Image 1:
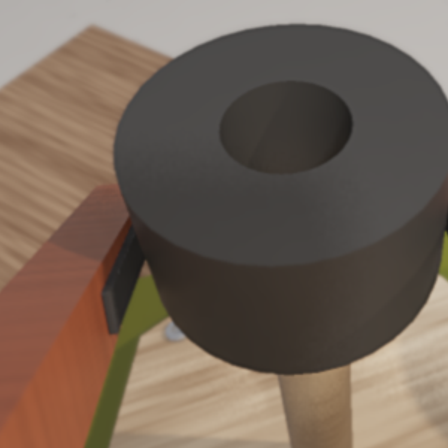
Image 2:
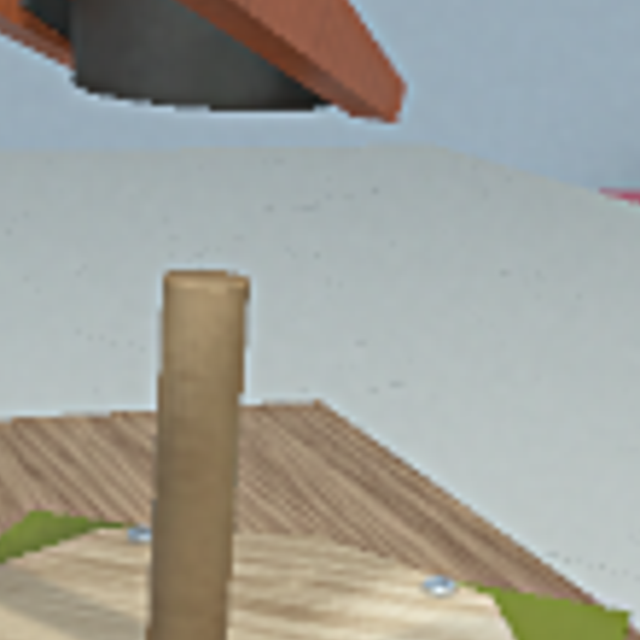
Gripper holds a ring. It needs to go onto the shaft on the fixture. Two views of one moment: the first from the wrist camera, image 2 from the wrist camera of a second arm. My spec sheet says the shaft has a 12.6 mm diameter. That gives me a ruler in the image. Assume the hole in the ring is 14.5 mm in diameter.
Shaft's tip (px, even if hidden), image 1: (309, 328)
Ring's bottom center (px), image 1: (299, 242)
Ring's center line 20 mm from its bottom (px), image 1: (287, 132)
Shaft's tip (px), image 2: (206, 278)
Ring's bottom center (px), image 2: (205, 92)
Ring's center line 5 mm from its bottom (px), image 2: (207, 54)
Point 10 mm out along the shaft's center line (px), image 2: (210, 209)
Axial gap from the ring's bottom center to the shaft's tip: 0.0266 m
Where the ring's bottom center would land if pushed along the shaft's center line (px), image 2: (195, 282)
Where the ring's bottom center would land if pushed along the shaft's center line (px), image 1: (310, 345)
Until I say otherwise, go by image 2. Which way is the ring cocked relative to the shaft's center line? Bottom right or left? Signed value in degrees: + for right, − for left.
0
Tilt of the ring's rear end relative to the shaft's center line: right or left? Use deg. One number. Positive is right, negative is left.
0
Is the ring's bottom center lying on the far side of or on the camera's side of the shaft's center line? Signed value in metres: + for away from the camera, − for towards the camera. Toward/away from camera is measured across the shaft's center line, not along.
-0.0025
